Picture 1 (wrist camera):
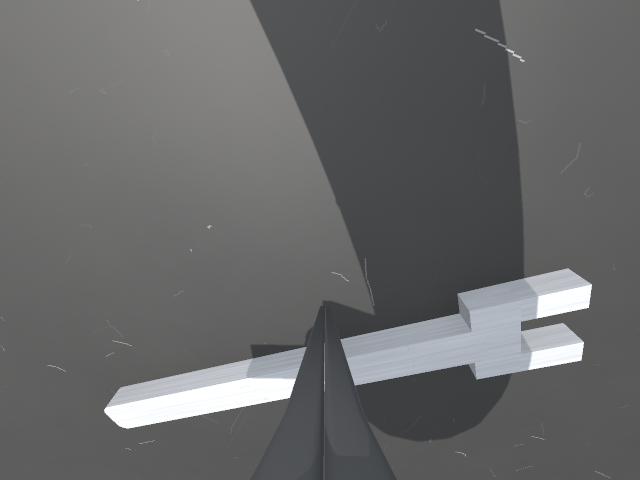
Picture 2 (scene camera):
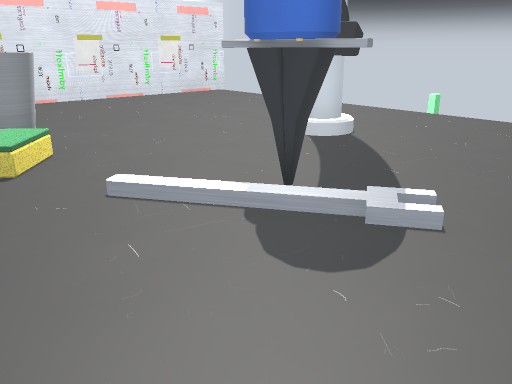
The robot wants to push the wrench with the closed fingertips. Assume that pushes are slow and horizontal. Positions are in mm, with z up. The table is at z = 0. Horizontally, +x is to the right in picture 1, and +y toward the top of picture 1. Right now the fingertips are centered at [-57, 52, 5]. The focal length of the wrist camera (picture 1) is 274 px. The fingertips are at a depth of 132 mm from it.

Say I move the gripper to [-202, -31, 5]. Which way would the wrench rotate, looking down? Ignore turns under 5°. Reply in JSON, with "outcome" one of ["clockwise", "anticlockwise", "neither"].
{"outcome": "neither"}
